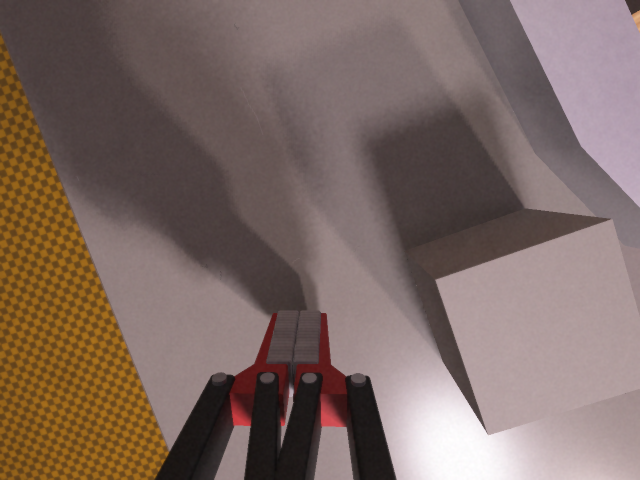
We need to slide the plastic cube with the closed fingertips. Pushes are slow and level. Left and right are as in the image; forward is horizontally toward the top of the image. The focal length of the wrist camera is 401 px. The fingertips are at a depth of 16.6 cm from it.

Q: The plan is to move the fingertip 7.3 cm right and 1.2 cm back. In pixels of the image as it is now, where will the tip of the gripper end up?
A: (475, 356)

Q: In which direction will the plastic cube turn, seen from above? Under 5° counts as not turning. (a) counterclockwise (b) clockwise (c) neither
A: a

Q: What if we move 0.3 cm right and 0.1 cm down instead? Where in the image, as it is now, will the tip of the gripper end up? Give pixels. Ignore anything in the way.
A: (308, 326)

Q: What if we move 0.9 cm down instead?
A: (301, 319)

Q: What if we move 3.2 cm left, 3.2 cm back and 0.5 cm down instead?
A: (229, 391)
